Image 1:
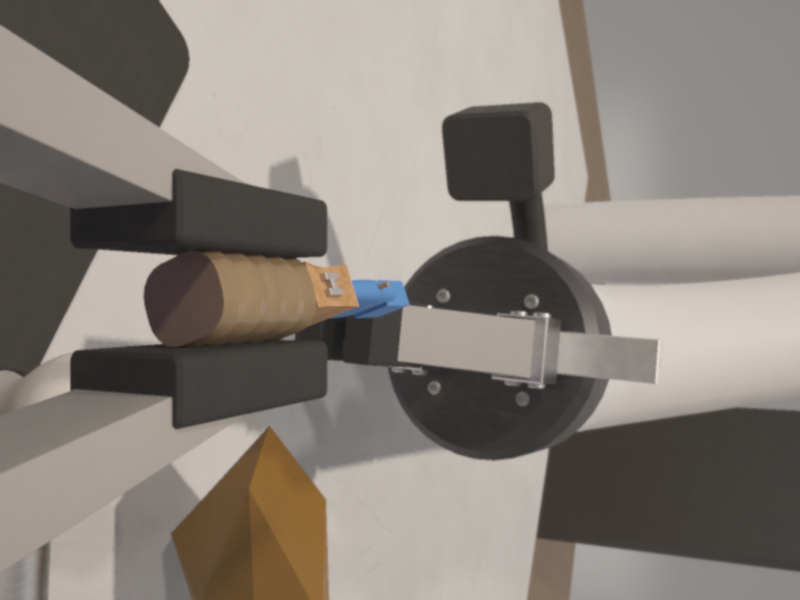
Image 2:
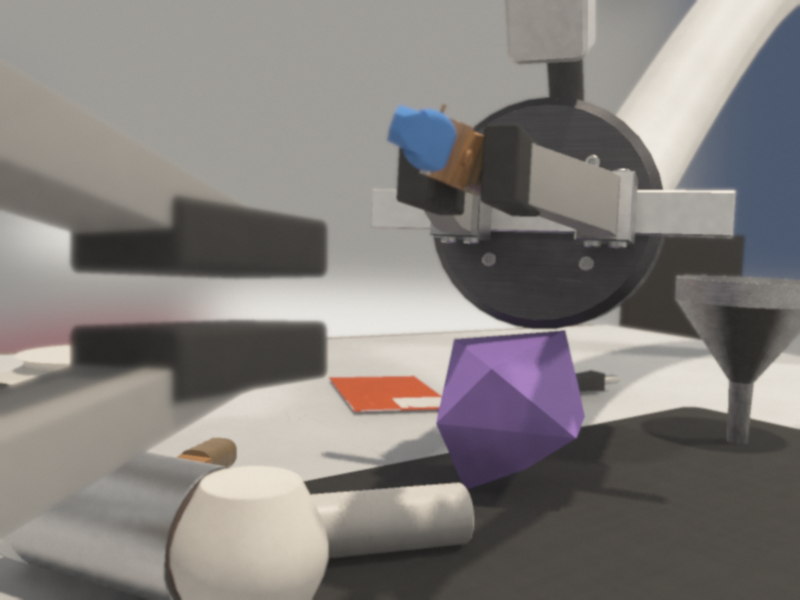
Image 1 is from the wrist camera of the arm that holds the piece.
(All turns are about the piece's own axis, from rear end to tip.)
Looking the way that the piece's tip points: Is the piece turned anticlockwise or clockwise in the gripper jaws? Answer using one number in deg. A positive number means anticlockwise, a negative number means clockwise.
19
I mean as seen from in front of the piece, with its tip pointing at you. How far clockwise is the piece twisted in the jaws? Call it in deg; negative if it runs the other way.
19
